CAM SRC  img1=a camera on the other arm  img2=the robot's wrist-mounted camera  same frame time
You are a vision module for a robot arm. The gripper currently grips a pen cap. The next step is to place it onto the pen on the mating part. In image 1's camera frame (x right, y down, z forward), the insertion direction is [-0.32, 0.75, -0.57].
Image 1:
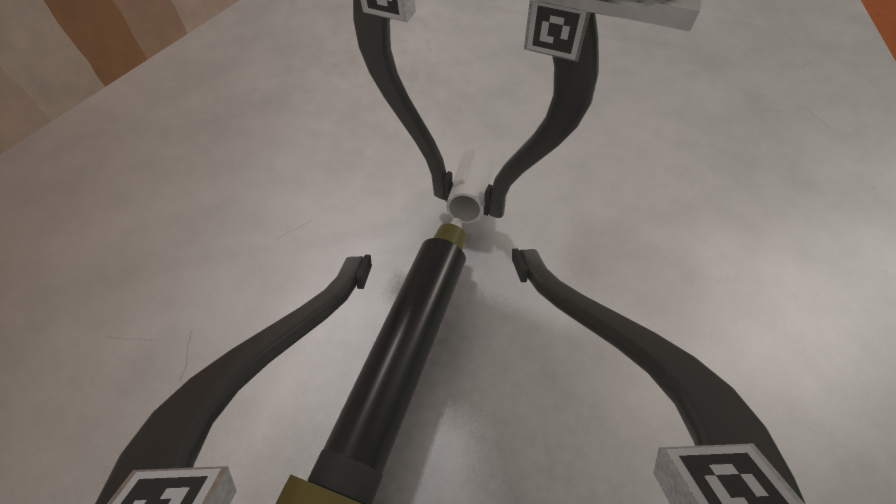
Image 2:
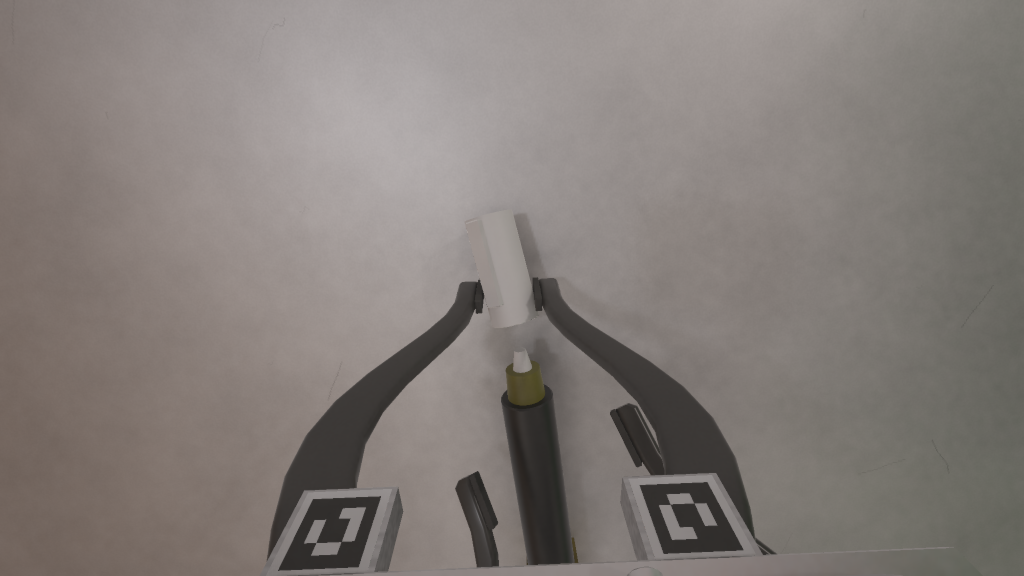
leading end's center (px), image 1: (464, 208)
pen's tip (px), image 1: (457, 221)
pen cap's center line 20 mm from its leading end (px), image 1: (471, 186)
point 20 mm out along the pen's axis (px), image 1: (470, 192)
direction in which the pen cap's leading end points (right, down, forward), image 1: [-0.20, 0.67, -0.72]
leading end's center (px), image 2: (515, 320)
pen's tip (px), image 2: (519, 349)
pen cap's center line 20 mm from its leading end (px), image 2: (502, 270)
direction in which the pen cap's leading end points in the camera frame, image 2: [0.25, 0.96, 0.08]
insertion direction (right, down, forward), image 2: [0.14, 0.96, 0.25]
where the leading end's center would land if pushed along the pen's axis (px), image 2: (519, 346)
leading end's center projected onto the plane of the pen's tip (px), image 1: (457, 224)
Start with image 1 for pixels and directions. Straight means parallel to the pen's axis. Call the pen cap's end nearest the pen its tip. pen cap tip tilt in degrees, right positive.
4
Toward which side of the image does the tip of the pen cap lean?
Right
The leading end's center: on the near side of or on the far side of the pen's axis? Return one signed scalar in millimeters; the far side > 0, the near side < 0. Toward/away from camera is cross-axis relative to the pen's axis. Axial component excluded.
2.5
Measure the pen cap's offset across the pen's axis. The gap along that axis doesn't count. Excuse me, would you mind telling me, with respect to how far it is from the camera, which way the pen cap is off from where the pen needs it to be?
Too far from the camera
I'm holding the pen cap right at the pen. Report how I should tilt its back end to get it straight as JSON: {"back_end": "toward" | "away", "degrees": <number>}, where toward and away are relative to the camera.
{"back_end": "toward", "degrees": 11}
